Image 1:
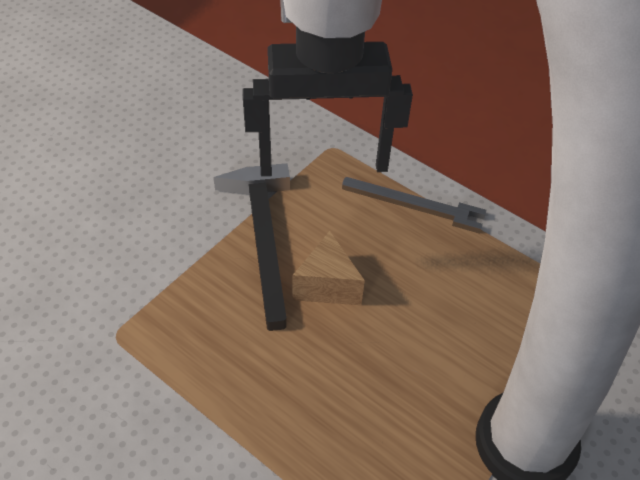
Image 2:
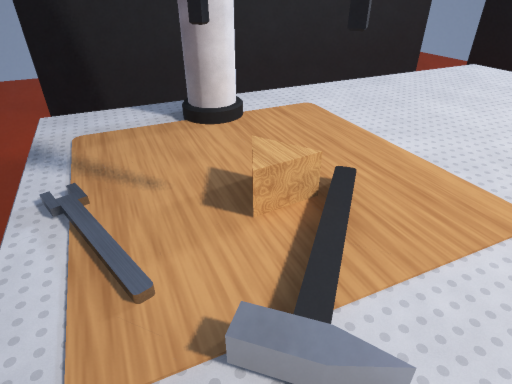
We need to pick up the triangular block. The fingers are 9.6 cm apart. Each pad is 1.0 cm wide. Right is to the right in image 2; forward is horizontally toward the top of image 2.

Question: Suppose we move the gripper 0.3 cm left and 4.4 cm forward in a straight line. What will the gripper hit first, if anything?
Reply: Nothing
